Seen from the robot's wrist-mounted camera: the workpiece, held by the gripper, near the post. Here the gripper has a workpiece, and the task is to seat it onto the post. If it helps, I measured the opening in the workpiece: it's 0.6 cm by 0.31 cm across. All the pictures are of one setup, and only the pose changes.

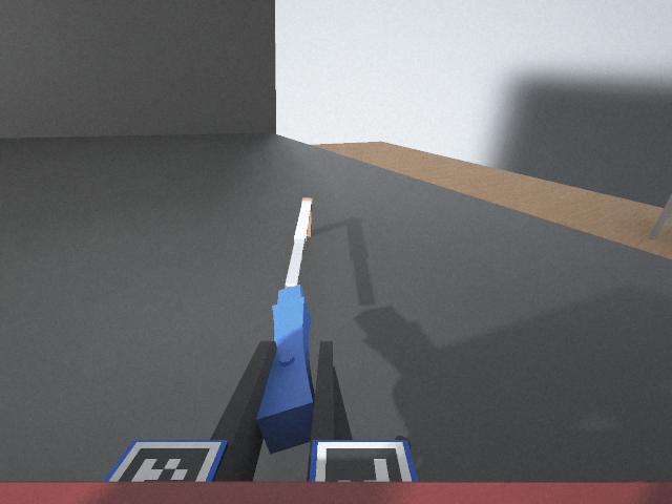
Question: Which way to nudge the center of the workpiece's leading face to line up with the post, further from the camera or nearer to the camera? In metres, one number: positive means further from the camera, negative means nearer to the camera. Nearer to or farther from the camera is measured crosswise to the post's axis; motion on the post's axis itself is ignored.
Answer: 0.0005
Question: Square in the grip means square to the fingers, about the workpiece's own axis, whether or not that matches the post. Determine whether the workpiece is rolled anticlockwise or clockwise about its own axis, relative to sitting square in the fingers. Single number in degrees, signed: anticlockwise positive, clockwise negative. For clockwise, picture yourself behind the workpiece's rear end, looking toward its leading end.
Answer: 15
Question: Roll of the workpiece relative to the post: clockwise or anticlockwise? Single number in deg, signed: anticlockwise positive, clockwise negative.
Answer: 18
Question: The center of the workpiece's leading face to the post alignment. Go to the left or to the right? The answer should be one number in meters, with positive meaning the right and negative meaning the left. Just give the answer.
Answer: -0.0012

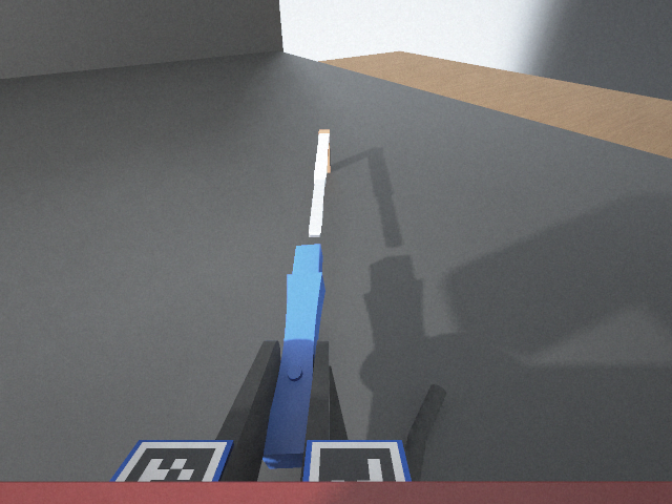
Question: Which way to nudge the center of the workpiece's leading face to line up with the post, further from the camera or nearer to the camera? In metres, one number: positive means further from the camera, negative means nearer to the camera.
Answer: -0.0017
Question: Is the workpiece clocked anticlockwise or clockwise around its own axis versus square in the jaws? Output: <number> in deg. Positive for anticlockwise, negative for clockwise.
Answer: 6
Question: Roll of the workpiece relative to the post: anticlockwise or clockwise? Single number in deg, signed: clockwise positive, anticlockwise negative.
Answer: -6
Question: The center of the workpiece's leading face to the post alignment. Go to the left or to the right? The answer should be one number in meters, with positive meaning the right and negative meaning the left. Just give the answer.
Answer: 0.0016

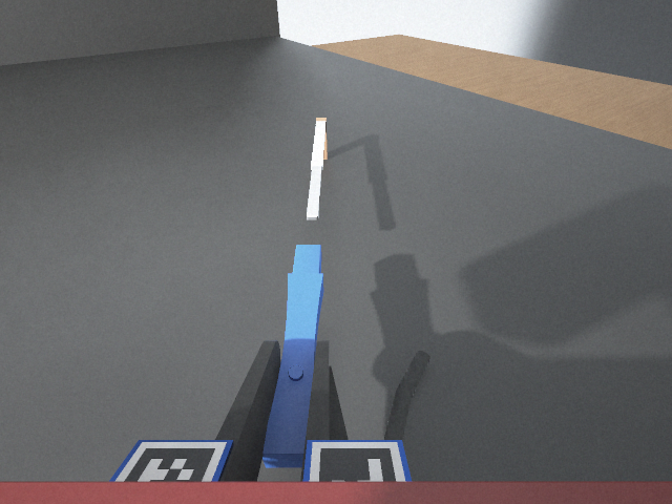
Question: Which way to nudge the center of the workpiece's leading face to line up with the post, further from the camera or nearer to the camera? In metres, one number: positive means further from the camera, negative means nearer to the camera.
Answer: 0.0000
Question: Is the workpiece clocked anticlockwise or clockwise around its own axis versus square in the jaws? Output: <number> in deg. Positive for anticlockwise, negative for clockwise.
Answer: 0
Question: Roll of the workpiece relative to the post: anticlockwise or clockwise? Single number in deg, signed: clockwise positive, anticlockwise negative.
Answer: 0
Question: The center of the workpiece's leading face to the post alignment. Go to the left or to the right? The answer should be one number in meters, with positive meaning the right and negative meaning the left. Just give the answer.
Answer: 0.0000

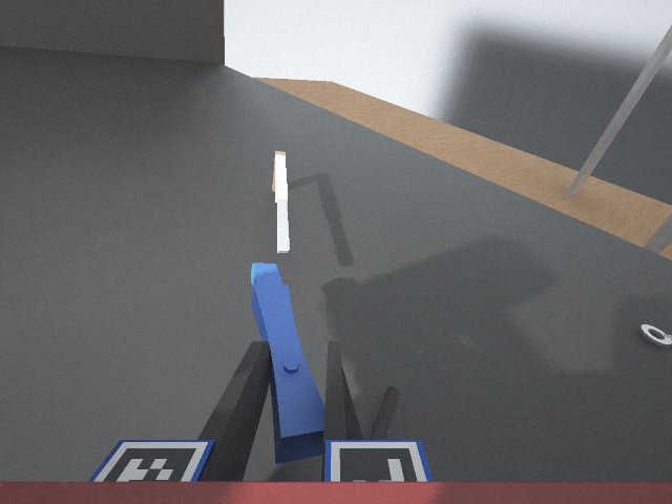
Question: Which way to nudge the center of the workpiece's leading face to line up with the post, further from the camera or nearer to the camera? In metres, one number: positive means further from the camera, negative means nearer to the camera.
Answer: 0.0008
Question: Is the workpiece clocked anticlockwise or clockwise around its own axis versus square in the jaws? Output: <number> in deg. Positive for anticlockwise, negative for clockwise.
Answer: -13
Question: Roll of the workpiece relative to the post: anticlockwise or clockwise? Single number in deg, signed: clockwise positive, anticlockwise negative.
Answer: 3
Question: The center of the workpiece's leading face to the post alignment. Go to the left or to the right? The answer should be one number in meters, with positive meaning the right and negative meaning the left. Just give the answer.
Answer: 0.0092

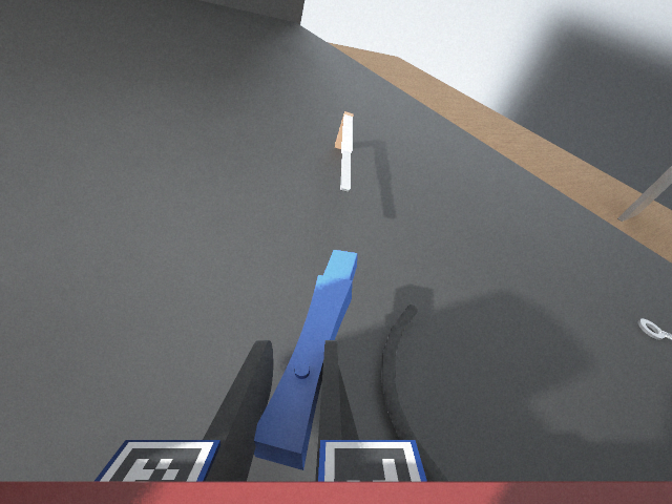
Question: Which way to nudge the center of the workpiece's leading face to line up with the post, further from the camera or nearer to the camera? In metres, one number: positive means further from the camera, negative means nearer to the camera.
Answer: 0.0060
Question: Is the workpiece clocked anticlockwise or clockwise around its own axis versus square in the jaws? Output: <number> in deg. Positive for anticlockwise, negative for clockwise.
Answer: 0
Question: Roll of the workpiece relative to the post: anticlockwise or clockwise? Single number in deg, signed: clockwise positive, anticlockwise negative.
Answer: -16
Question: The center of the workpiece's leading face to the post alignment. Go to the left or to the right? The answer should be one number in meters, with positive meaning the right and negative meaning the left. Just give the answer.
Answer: -0.0012
